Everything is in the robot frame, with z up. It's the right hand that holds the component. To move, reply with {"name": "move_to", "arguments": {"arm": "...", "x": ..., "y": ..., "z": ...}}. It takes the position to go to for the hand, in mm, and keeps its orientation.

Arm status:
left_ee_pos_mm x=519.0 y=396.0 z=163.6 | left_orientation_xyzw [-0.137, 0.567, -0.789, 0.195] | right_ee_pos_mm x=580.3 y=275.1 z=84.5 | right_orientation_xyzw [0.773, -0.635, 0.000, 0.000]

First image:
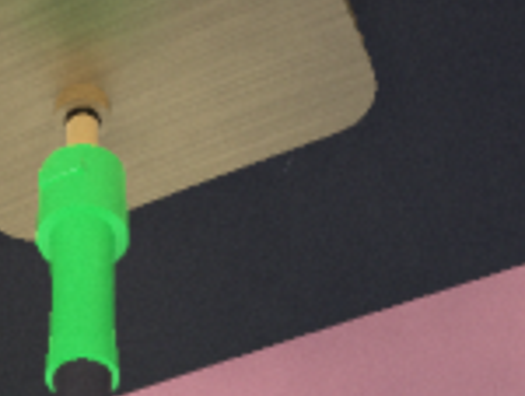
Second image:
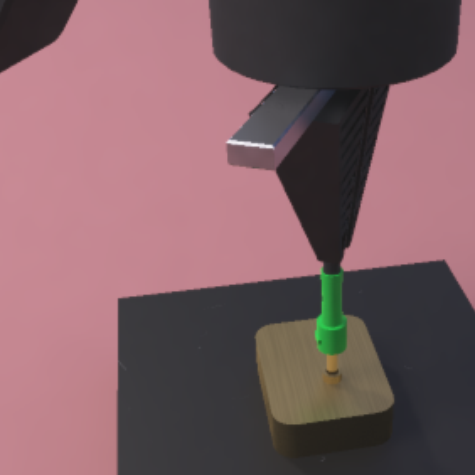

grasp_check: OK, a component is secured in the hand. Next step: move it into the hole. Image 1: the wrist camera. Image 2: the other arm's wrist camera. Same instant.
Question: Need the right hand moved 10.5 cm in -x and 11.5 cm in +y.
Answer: {"name": "move_to", "arguments": {"arm": "right", "x": 475.3, "y": 390.1, "z": 84.5}}

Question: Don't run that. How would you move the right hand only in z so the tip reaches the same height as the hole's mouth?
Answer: {"name": "move_to", "arguments": {"arm": "right", "x": 580.3, "y": 275.1, "z": 83.3}}
